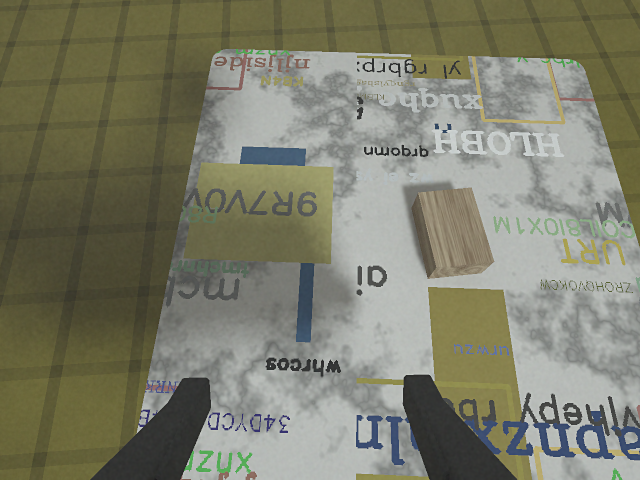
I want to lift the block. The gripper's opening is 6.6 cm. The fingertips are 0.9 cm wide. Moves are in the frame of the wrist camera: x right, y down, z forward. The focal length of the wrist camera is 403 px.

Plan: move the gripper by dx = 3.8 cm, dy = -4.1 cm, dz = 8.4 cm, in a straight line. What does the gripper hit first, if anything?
The block

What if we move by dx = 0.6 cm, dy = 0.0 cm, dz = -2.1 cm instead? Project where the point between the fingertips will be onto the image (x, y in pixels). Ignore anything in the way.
(324, 419)

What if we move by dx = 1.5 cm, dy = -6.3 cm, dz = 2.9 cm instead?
(345, 213)
